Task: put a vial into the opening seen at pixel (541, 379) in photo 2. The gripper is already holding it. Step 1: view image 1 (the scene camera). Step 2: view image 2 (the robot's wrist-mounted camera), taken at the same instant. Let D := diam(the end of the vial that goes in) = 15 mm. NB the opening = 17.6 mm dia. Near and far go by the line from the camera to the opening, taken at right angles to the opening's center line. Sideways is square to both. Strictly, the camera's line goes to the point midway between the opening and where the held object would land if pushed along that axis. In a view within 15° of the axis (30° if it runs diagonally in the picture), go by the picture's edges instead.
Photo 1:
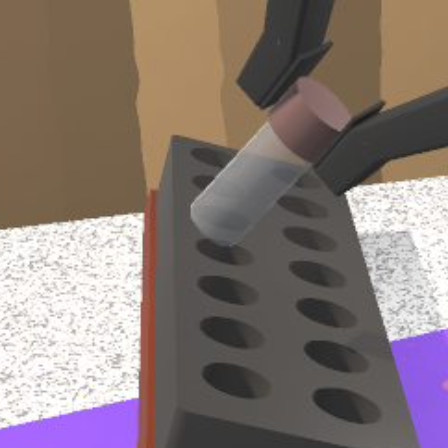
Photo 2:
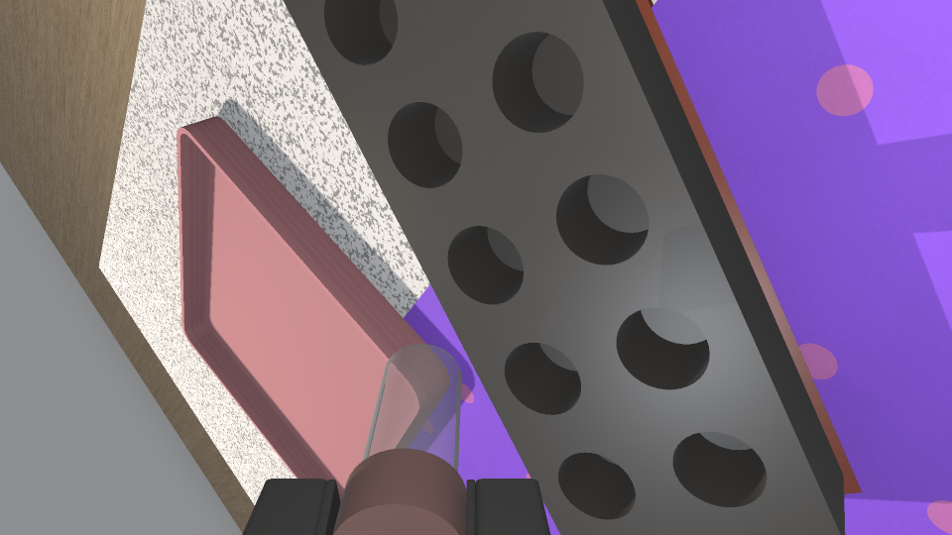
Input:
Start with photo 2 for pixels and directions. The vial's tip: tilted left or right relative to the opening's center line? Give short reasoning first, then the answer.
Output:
Tip at (423, 375)
30 mm back along its center line: (408, 481)
If it were straight, that would be at (324, 470)
The difference has a component of 71.3 px right
At about 6.54 px/mm, that's 71.3 / 6.54 = 10.9 mm
Its tail end leans asin(10.9 / 30) = 21° that way, so its tip points left
So: left

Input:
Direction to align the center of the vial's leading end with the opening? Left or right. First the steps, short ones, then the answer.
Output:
Tip at (423, 375), opening at (541, 379)
Gap along the axis ≈ 20.8 mm
Pushed straight in, it lands at (471, 328)
Its miss has a component of 86.2 px left
Scale that way ≈ 4.65 px/mm
Offset = 86.2 / 4.65 = 18.5 mm
So: right

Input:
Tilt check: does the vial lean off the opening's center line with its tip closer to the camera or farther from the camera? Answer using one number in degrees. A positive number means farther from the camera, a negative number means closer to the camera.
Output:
16

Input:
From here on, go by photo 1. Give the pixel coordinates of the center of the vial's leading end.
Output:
(211, 225)

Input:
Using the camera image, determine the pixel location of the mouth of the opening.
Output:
(232, 332)

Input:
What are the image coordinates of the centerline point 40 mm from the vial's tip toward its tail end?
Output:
(313, 117)

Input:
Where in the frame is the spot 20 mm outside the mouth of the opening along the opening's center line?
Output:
(253, 261)

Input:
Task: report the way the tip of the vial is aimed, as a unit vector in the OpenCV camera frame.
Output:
[-0.62, 0.58, 0.53]

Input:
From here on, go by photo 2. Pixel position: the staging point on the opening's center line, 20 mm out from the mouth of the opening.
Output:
(503, 432)

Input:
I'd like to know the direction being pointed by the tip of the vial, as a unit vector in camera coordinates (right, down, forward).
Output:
[0.00, -0.39, 0.92]

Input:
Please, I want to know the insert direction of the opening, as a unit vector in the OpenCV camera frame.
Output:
[0.45, -0.36, 0.82]

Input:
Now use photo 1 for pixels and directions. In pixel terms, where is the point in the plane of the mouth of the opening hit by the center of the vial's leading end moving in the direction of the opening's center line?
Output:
(191, 299)
